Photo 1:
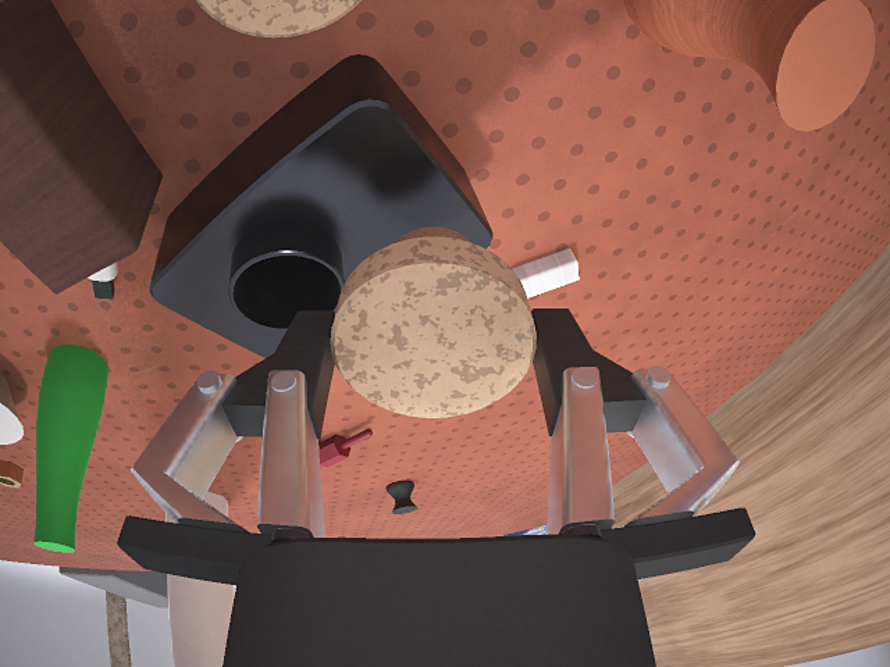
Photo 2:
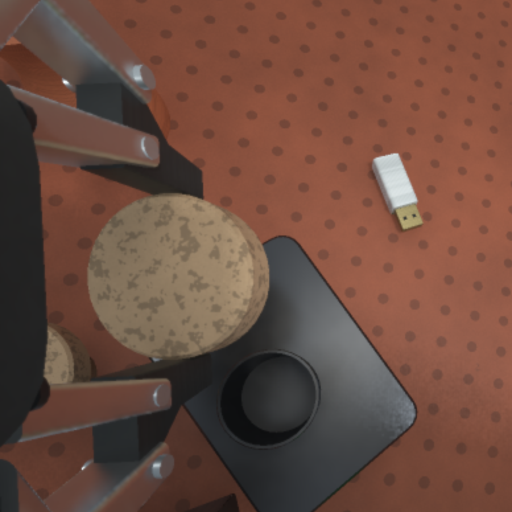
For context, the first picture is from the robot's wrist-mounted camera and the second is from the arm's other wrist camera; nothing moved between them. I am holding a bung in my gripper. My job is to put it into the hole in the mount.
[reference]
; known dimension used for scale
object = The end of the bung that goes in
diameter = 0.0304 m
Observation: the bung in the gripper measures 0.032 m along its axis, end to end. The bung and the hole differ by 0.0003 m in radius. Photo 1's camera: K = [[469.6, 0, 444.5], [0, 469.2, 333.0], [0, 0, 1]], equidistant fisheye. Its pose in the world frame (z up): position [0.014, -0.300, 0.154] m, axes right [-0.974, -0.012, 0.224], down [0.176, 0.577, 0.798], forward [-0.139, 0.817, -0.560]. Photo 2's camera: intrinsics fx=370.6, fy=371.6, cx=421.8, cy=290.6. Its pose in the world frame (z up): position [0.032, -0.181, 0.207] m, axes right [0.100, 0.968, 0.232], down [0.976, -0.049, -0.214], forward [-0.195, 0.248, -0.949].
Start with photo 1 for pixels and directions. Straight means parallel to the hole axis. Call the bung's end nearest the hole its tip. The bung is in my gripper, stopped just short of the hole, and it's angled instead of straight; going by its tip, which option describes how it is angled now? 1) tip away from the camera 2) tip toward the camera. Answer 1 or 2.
1
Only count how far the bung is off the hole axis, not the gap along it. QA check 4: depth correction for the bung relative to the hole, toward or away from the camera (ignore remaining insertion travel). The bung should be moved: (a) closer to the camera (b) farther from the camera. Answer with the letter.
b
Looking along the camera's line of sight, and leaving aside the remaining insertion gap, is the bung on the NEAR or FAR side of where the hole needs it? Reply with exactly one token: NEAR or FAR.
NEAR
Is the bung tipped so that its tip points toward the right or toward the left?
Its tip points toward the right.
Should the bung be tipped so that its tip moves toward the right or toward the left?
Its tip should move toward the left.
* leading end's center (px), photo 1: (432, 270)
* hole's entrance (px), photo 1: (287, 295)
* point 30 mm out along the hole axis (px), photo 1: (290, 387)
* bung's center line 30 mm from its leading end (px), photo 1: (433, 348)
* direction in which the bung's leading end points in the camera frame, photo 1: [-0.03, -0.65, 0.76]
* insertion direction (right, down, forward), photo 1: [-0.22, -0.80, 0.56]
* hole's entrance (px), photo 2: (269, 397)
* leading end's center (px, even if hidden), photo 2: (232, 280)
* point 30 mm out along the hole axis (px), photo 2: (252, 404)
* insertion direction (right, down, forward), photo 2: [-0.23, 0.21, 0.95]
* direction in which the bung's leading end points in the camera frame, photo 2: [0.00, 0.00, 1.00]
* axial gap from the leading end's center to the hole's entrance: 9.0 mm
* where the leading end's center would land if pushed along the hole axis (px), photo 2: (238, 286)
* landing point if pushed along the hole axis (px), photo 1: (425, 246)
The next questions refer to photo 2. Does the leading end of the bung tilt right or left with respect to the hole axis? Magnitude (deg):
right, 13 degrees
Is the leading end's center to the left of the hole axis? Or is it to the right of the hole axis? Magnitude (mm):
left, 13.8 mm
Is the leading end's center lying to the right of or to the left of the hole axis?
left
